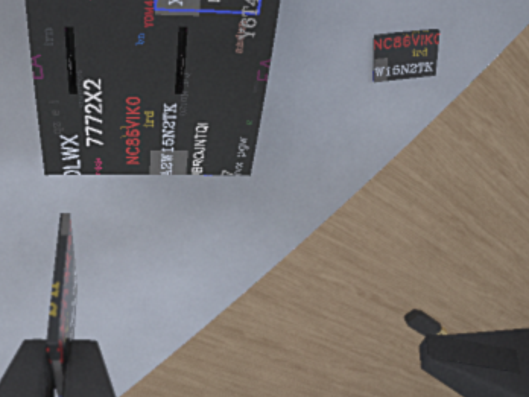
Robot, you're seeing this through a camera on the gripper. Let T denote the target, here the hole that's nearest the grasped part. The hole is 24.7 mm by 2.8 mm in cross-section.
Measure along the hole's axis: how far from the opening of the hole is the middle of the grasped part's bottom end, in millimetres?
75 mm
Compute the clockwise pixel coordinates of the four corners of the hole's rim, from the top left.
(64, 26), (73, 26), (77, 94), (68, 94)
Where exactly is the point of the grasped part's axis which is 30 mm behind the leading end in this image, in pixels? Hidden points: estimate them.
(59, 369)
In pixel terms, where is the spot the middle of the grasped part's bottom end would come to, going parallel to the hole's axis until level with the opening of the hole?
(86, 76)
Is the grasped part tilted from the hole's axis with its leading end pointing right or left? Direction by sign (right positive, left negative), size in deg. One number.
0
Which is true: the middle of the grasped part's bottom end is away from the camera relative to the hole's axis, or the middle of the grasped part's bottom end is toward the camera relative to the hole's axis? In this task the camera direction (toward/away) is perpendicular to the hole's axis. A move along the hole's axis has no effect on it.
away
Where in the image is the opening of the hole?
(71, 61)
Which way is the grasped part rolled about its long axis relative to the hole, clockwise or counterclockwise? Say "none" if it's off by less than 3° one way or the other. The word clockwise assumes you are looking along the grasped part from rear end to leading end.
none
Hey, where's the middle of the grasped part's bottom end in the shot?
(69, 251)
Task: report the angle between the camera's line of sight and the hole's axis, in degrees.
29°
